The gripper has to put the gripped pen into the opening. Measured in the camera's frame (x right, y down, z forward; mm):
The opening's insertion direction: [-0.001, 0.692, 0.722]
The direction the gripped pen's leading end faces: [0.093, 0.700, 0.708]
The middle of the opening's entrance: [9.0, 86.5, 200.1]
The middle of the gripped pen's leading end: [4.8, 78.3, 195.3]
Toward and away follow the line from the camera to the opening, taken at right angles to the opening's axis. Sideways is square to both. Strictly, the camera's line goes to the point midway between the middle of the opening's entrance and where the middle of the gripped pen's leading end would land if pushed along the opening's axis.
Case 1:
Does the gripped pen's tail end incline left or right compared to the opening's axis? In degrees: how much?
Left, 5°

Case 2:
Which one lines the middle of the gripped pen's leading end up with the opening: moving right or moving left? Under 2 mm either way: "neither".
Right

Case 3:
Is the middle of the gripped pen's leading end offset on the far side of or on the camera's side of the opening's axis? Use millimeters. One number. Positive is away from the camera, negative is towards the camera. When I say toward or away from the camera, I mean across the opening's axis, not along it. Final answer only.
2
